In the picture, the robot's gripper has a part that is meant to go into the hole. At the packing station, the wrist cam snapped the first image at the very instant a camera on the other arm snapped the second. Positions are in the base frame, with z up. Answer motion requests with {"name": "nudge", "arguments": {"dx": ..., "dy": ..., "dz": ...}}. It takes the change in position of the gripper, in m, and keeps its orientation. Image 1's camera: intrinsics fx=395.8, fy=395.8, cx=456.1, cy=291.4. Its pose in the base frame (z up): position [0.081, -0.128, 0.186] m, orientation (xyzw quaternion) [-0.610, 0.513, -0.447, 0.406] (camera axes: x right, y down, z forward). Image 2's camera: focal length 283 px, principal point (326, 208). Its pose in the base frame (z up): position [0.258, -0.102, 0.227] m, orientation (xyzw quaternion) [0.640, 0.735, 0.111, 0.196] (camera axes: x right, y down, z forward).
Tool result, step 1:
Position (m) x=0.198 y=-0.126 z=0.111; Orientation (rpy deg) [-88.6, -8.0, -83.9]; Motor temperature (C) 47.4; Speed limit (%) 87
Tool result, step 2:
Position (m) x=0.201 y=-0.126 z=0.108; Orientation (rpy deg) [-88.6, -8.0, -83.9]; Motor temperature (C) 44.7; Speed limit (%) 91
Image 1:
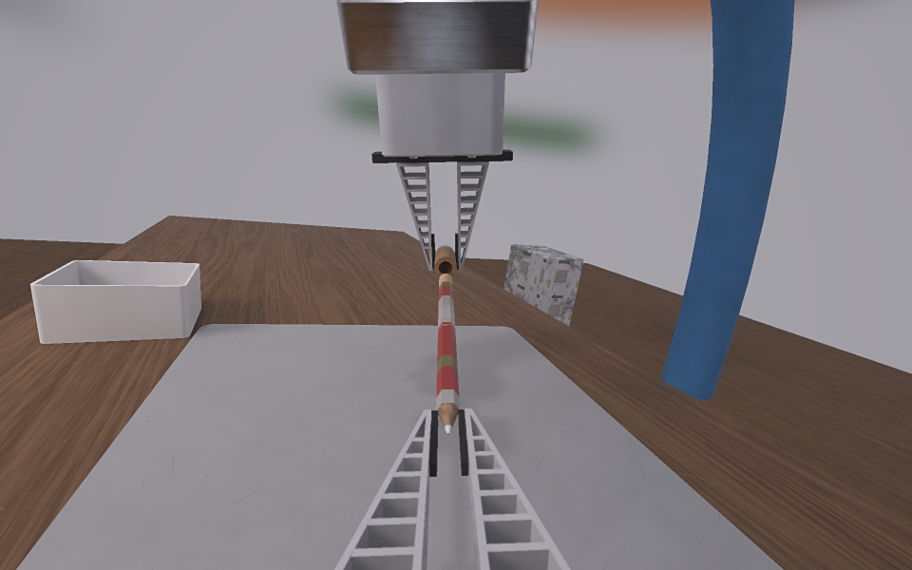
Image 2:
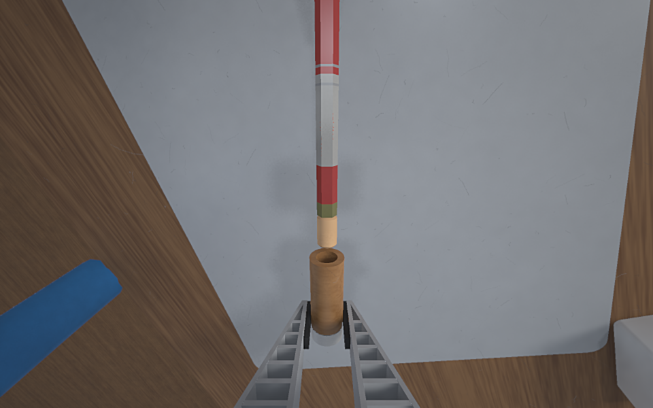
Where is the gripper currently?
x=0.201 y=-0.126 z=0.108
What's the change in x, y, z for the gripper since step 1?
x=0.003 y=0.000 z=-0.003
